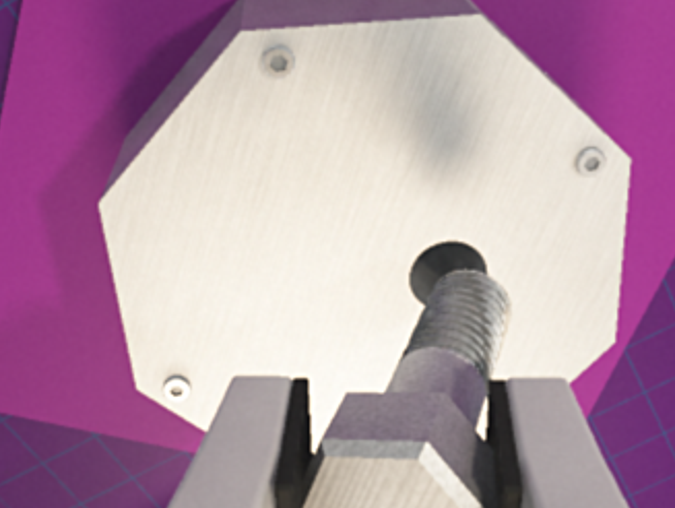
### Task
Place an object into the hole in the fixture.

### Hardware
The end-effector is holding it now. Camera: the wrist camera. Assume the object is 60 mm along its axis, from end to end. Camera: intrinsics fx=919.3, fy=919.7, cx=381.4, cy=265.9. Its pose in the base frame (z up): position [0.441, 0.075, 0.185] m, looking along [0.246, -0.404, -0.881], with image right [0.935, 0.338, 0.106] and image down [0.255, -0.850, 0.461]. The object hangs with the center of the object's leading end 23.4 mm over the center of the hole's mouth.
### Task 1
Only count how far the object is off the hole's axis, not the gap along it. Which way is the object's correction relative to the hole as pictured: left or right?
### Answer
Left
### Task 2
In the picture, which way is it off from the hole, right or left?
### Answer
right
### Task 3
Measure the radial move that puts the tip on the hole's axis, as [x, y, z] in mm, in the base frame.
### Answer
[2.1, -6.0, 0.0]
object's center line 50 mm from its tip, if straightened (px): (539, 483)
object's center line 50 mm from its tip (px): (404, 475)
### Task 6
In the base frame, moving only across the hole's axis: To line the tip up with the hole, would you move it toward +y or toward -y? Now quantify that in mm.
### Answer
-y, 6.0 mm
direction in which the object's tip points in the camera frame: [0.27, -0.44, 0.85]
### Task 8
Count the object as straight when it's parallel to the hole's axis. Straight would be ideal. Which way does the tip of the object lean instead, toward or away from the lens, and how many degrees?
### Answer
Away from the lens, 8°
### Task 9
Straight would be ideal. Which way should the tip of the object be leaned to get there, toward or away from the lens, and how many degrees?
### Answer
Toward the lens, 8°
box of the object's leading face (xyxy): [433, 271, 509, 338]
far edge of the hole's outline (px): (460, 308)
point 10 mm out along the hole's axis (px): (456, 299)
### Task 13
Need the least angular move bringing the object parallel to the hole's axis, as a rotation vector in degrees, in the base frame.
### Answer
[-7, 21, 0]
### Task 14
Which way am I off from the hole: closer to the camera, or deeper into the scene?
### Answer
Closer to the camera.
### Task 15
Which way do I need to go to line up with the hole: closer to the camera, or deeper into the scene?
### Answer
Deeper into the scene.
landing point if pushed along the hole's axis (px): (449, 249)
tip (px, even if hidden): (470, 305)
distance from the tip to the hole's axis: 6.4 mm
